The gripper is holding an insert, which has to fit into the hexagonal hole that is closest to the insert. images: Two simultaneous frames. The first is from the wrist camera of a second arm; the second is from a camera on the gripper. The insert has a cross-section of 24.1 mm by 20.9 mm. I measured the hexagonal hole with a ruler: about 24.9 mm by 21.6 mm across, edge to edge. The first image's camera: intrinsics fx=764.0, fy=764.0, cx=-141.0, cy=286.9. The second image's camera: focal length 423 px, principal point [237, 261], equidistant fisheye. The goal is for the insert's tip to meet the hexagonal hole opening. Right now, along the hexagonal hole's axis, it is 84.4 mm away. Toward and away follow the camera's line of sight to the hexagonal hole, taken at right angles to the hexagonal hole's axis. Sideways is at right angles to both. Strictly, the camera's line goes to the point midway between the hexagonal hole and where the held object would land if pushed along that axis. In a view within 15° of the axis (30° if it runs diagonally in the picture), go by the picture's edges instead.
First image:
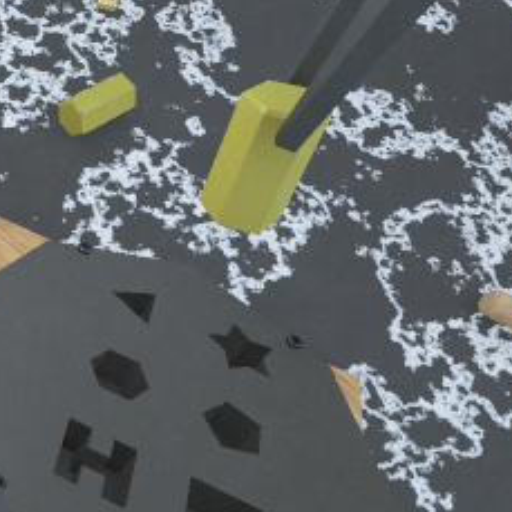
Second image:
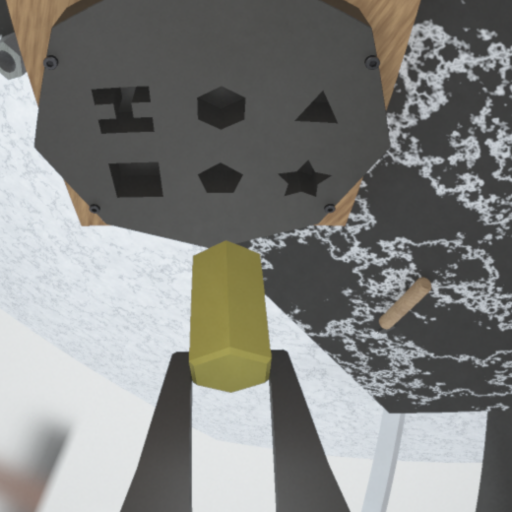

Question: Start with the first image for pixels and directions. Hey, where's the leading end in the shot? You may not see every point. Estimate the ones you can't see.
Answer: [237, 213]
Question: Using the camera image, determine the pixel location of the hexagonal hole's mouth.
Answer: [119, 374]
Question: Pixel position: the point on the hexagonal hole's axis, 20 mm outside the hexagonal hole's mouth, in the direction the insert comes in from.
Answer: [142, 342]
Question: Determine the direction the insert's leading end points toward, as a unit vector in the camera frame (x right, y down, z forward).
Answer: [-0.03, 0.74, 0.67]
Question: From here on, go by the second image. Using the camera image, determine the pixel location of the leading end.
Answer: [226, 265]
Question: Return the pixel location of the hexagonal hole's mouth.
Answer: [221, 108]
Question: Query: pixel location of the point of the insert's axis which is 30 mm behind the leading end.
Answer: [229, 344]
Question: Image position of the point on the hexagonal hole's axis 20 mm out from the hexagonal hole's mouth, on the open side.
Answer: [221, 136]
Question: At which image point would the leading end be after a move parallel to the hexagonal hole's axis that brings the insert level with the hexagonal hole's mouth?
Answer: [224, 108]
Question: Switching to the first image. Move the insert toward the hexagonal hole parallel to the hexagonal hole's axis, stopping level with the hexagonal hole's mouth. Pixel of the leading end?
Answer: [120, 371]
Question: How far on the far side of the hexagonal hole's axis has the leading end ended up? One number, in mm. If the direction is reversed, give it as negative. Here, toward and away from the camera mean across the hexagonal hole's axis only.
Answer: 1.4
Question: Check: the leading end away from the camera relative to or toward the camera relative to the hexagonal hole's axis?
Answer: Away
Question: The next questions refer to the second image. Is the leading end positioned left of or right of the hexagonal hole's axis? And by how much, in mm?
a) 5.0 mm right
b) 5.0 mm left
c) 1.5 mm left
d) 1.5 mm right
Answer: d
